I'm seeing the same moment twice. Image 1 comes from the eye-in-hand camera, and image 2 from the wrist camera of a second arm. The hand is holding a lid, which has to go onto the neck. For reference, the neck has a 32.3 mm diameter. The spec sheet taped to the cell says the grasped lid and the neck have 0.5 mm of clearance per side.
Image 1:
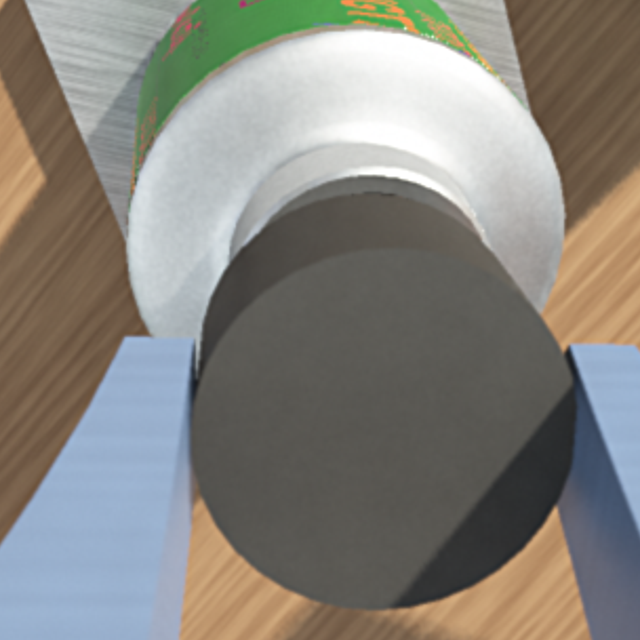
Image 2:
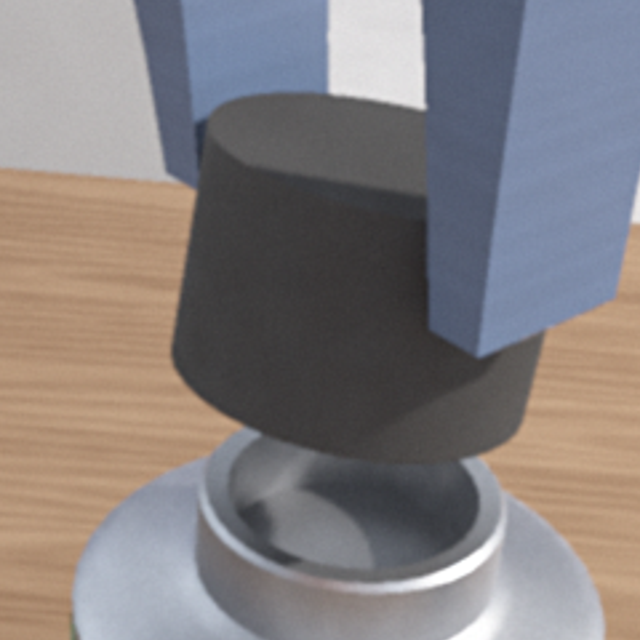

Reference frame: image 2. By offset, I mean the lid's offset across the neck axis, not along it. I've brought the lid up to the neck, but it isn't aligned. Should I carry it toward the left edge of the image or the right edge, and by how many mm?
The right edge, 1.9 mm

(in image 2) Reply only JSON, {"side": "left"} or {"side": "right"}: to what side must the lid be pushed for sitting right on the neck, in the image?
{"side": "right"}

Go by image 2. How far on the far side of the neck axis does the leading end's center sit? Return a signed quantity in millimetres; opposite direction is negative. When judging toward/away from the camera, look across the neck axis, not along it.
1.0

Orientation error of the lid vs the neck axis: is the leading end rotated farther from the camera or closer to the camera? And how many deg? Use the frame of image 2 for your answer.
Closer, 8 degrees

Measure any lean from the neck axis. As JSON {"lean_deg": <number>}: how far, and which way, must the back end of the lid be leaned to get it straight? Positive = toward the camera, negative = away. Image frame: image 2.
{"lean_deg": 8}

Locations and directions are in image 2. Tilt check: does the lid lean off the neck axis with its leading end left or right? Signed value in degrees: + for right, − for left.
-5

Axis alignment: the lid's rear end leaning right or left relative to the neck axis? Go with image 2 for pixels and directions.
Right

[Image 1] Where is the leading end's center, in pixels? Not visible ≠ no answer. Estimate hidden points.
[363, 351]

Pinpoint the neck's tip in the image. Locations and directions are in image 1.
[366, 295]

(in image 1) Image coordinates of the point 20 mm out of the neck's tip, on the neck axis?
[392, 377]

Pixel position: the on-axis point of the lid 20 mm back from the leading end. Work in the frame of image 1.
[382, 420]

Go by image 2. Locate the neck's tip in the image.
[354, 489]

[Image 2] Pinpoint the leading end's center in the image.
[348, 379]

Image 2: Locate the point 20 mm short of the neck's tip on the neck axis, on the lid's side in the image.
[374, 325]

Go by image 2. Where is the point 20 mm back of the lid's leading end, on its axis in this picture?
[387, 192]

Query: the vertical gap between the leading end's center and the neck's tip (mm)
12.8 mm

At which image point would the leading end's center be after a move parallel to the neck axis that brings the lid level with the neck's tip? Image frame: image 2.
[336, 481]

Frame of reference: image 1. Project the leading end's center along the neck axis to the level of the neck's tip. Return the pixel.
[349, 301]
